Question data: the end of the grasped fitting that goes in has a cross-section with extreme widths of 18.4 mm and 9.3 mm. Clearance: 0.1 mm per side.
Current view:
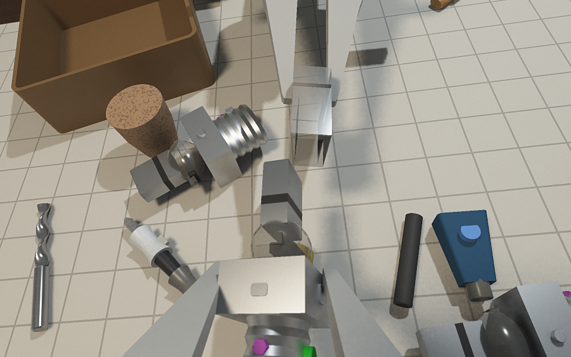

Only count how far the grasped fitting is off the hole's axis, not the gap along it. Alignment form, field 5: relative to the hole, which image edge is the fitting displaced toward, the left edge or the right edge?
Left edge

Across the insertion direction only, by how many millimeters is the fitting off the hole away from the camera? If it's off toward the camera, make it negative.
-2 mm

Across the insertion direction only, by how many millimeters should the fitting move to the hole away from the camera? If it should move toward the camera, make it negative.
+2 mm

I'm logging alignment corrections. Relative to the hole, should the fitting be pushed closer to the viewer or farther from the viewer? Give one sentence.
It should be pushed farther from the viewer.

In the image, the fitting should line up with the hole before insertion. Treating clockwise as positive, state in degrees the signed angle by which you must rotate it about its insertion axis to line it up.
+19°

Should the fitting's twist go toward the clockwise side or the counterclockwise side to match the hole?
clockwise

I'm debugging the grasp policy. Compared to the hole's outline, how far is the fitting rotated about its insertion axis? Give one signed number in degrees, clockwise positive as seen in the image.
-19°

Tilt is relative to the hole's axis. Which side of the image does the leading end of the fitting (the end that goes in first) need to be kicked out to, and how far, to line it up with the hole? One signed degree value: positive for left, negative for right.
-2°

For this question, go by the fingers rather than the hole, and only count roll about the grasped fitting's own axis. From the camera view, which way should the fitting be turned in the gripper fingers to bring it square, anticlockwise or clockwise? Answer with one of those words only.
clockwise
